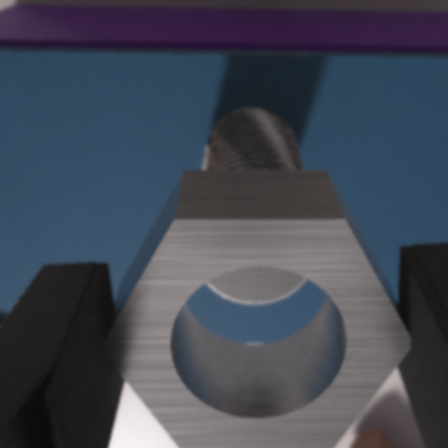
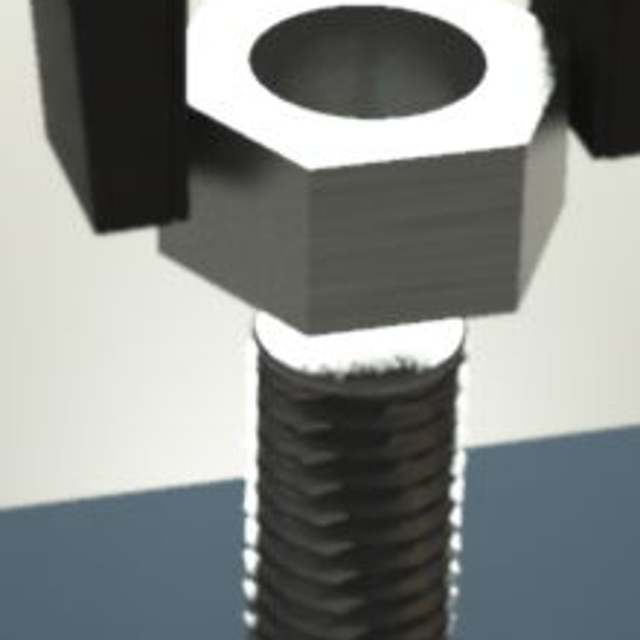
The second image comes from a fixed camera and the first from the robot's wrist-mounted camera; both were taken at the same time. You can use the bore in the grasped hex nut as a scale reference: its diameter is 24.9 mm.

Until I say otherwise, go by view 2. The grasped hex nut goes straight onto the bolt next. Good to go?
Yes. It's lined up and straight, so guide it straight on.
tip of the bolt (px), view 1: [255, 249]
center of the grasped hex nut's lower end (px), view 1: [255, 280]
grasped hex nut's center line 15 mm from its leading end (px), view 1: [258, 326]
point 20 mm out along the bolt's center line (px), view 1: [258, 303]
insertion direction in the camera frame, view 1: [-0.06, -0.42, 0.91]
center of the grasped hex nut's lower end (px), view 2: [363, 230]
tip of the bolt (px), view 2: [359, 324]
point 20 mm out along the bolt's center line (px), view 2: [364, 163]
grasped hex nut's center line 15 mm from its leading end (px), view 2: [367, 106]
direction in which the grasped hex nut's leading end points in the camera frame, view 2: [-0.05, 0.83, 0.56]
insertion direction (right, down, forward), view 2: [-0.06, 0.83, 0.56]
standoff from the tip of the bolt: 11.7 mm
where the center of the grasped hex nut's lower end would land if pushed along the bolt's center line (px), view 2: [360, 323]
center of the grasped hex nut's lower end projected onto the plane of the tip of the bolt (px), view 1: [254, 250]
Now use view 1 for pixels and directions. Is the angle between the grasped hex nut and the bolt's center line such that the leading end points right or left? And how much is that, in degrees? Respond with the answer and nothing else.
0°
